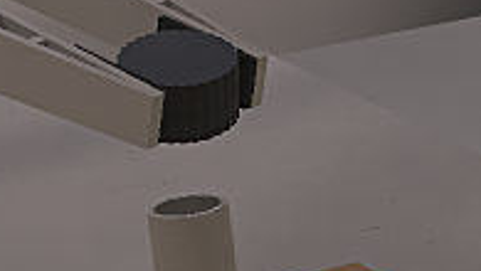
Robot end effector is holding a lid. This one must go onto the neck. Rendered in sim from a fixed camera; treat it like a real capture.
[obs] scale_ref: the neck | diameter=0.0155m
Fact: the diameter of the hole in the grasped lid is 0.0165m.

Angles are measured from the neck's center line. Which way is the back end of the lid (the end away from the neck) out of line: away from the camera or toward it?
Toward it

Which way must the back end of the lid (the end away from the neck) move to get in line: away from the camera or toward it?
Away from the camera

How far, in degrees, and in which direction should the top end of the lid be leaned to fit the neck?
5° to the left

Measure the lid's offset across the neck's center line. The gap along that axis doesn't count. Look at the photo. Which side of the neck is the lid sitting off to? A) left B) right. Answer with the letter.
B

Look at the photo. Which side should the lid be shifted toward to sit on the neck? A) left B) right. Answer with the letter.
A
